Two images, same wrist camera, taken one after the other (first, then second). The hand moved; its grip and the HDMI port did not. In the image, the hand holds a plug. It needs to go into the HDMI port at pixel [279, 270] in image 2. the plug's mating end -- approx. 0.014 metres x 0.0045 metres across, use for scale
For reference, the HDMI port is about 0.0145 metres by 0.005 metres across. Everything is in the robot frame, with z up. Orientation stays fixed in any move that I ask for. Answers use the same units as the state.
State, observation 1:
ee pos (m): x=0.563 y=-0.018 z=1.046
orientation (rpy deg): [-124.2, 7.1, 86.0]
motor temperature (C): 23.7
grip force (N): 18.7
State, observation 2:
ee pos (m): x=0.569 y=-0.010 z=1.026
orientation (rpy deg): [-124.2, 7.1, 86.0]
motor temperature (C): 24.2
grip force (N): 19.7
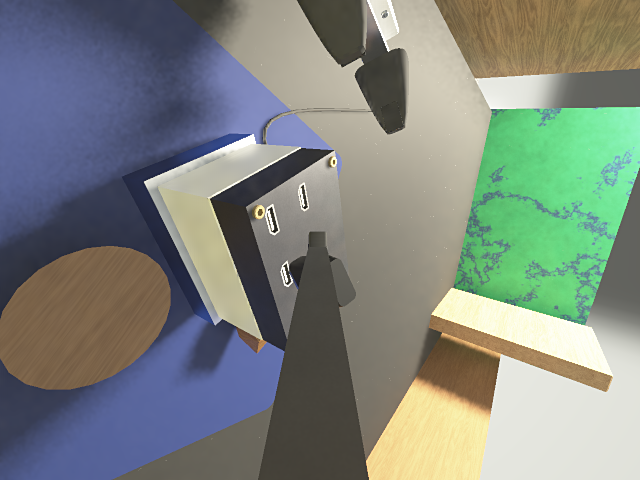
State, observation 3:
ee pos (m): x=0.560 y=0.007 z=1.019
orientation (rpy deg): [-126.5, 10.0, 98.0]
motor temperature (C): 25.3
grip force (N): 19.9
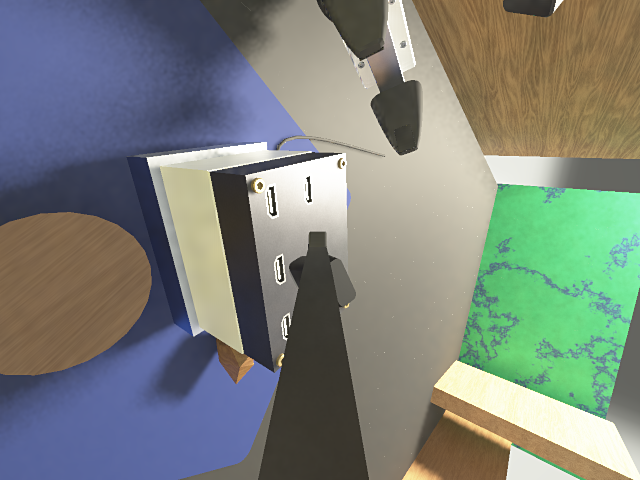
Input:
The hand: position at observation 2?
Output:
x=0.569 y=-0.010 z=1.026

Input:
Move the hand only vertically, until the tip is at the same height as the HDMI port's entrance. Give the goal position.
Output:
x=0.560 y=0.007 z=1.004

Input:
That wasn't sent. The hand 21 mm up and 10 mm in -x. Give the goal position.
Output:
x=0.550 y=0.007 z=1.040
